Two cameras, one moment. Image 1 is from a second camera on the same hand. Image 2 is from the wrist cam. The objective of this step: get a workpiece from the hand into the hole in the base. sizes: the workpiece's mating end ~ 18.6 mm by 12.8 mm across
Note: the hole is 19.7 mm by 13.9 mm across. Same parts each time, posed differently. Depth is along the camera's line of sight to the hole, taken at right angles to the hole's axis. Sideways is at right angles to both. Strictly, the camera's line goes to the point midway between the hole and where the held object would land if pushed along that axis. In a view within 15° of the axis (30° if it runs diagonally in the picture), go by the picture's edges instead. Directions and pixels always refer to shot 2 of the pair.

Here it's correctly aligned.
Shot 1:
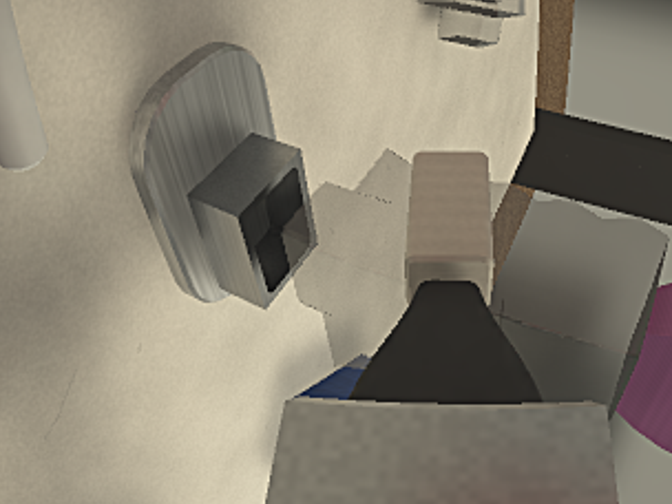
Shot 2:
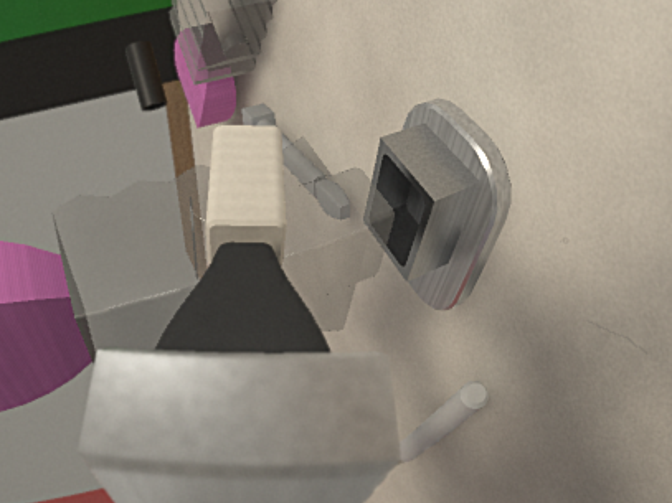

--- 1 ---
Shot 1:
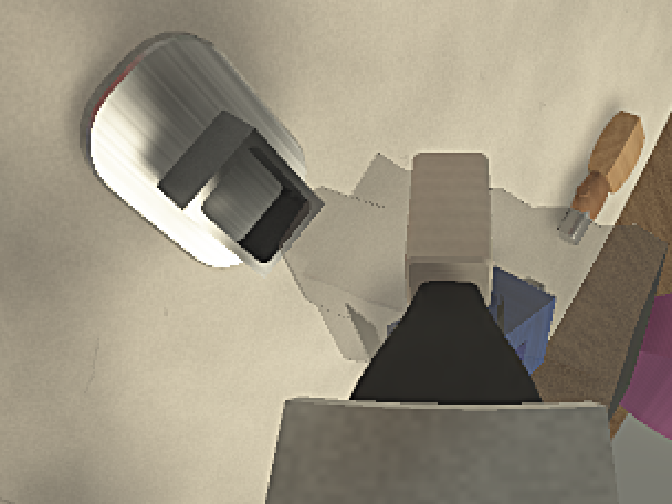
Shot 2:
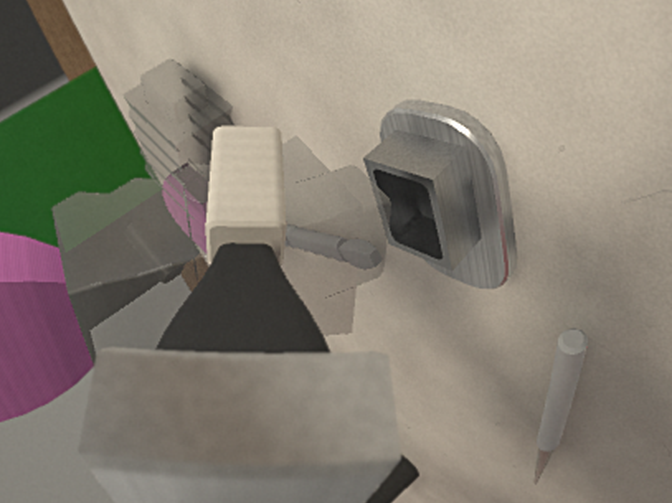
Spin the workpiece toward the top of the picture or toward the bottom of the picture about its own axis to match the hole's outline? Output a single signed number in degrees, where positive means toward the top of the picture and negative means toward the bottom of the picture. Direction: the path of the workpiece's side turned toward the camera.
+11

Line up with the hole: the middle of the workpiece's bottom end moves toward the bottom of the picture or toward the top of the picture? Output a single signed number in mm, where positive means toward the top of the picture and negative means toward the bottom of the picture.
-4.4

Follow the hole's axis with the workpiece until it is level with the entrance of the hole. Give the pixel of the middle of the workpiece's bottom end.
[400, 191]

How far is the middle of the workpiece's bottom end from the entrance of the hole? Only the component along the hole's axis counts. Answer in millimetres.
8.9 mm

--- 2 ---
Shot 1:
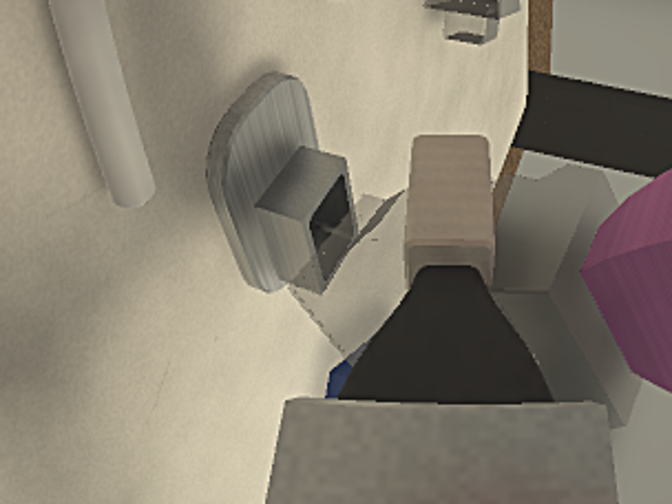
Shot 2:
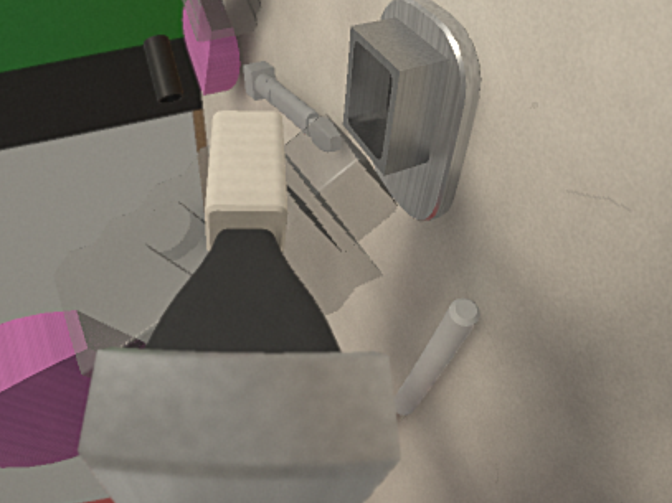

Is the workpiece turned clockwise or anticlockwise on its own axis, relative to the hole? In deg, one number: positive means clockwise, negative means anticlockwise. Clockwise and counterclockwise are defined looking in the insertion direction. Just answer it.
+4

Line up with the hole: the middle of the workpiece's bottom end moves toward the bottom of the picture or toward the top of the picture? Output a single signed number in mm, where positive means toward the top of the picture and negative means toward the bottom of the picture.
+10.0

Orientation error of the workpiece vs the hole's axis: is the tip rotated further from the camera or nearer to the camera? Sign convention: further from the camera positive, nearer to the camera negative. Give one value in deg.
-19

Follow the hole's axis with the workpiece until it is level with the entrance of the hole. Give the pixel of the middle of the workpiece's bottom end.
[410, 147]

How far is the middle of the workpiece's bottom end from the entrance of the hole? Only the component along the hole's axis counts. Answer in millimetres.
9.1 mm

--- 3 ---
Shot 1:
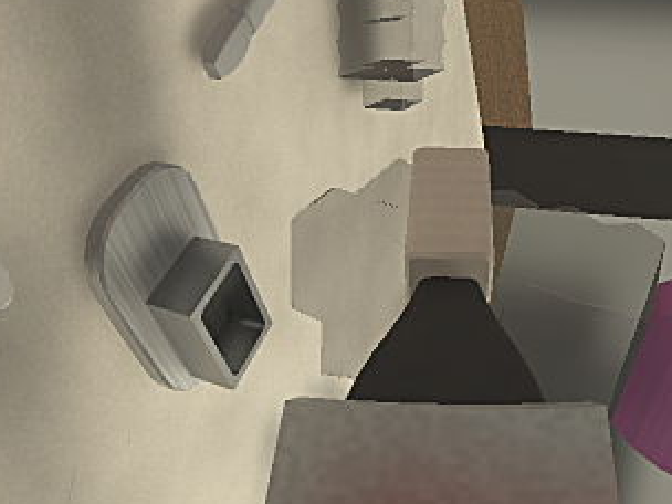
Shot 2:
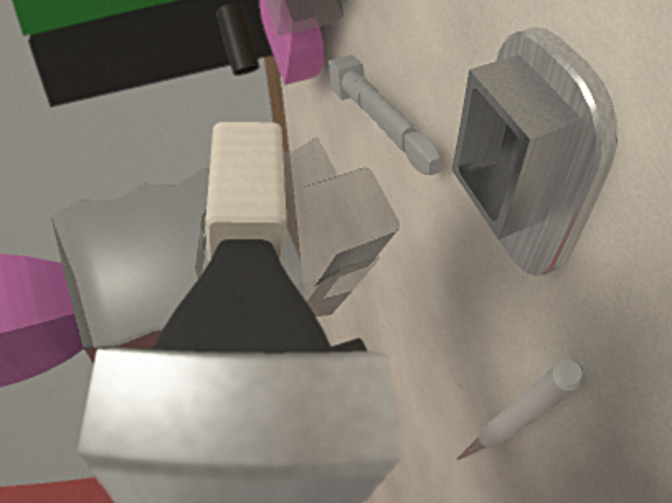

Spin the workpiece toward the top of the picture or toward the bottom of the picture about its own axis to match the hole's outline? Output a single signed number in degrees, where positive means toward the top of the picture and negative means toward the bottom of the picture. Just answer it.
+16

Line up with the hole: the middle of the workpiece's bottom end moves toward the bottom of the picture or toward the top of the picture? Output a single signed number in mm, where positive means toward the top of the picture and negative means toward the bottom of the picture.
+3.7

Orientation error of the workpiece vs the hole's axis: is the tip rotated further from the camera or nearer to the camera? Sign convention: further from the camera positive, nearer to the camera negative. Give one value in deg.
+10

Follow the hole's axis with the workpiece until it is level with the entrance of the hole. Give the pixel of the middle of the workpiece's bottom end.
[450, 191]

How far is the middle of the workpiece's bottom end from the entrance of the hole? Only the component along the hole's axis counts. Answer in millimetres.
16.7 mm

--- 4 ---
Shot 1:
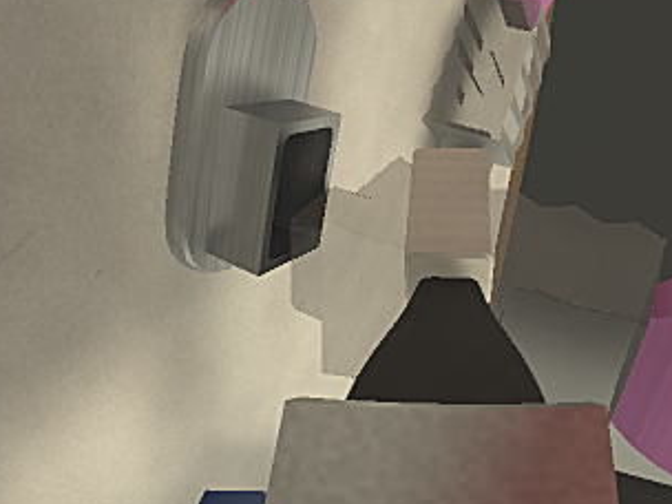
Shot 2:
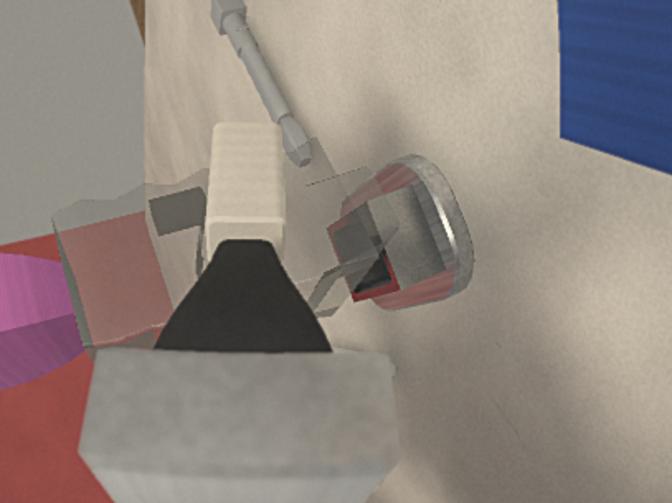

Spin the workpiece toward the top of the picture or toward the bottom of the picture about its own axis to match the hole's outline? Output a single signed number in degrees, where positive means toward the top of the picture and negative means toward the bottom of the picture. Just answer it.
-14

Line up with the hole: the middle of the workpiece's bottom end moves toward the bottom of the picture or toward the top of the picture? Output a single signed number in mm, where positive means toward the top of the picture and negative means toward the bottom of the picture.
-6.2

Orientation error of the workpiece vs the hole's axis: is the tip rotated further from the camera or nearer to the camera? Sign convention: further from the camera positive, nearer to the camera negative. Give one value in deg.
0

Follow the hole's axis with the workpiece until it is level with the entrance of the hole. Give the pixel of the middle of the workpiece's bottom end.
[370, 217]

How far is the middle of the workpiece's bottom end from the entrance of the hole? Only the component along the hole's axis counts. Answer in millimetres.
0.1 mm
